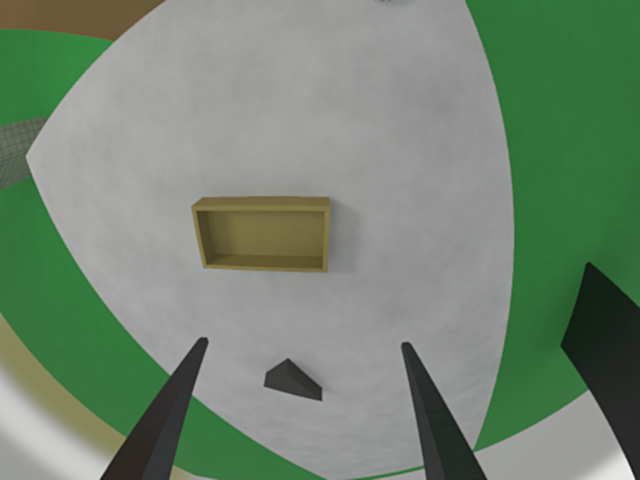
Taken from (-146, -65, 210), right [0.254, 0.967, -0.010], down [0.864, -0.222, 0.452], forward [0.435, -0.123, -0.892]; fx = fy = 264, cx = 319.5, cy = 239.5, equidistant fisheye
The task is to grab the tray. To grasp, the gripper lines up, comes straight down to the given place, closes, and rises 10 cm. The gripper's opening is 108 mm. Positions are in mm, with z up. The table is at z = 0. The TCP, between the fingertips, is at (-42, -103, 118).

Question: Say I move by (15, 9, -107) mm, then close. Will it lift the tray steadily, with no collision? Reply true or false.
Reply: false
